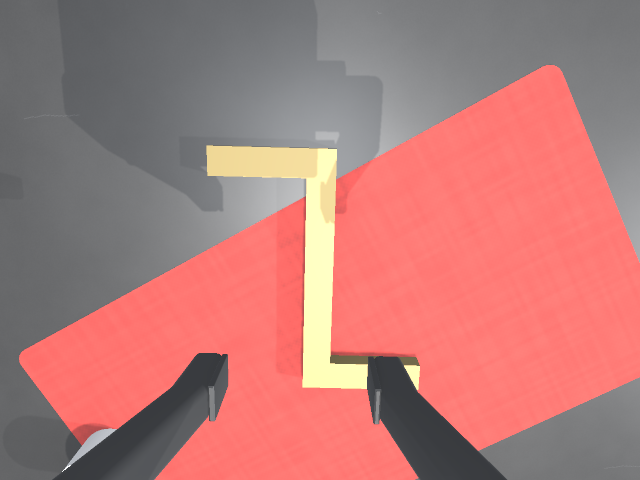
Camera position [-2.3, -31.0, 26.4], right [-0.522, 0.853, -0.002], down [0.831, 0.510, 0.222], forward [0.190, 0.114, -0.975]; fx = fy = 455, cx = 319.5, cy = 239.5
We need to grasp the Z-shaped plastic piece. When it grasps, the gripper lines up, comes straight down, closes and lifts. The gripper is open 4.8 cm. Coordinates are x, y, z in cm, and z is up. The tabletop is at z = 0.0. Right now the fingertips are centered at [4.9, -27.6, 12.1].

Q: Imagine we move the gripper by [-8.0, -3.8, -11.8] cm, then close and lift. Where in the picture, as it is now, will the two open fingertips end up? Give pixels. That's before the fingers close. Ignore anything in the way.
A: [280, 118] and [366, 120]

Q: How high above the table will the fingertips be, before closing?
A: 0.2 cm

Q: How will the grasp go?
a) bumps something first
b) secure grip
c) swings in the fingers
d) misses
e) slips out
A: d
